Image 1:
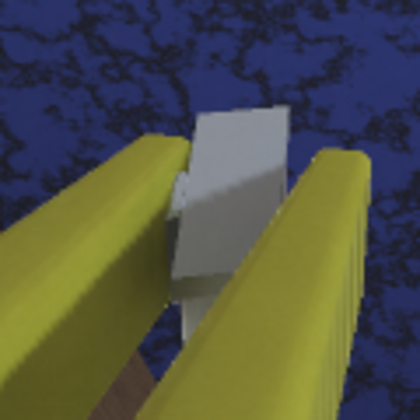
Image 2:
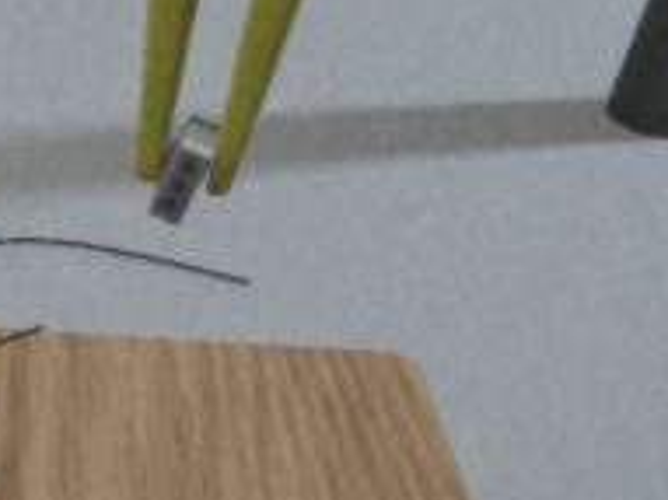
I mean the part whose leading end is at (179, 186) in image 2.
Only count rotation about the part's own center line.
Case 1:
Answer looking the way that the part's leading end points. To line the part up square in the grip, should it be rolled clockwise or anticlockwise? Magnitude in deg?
clockwise, 14.1°

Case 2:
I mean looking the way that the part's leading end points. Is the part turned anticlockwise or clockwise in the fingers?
anticlockwise

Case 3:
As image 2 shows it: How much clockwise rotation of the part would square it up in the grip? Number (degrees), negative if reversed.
-14.1

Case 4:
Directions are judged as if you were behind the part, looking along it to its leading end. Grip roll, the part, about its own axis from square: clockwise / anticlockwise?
anticlockwise
